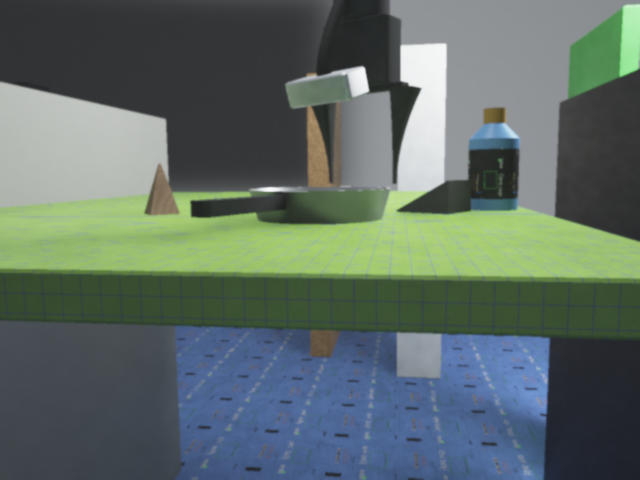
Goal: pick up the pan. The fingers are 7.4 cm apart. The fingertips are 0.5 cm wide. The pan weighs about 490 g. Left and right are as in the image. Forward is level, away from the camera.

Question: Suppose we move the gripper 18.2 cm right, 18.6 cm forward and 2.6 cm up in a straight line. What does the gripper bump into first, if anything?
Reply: The bottle
